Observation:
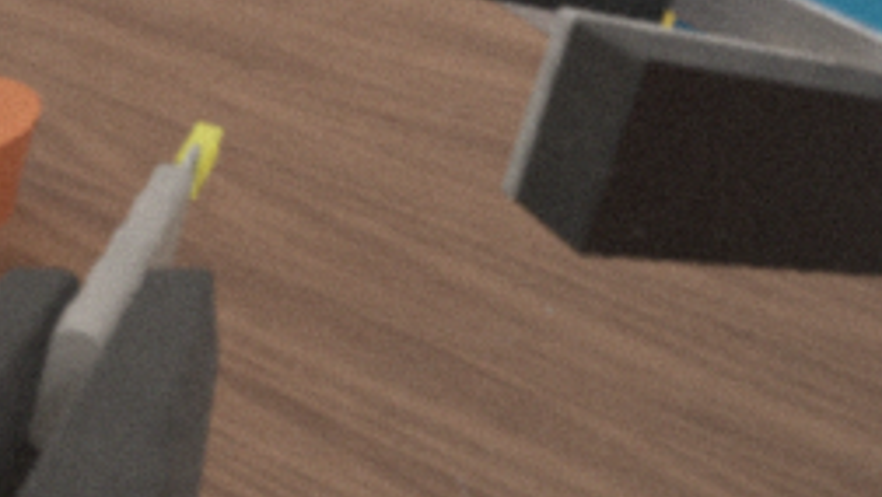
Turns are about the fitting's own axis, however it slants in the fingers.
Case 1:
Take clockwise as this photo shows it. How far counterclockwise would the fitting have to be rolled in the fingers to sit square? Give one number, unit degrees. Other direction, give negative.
17

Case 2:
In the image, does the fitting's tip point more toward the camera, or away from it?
away

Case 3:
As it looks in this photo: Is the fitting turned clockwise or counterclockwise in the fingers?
clockwise
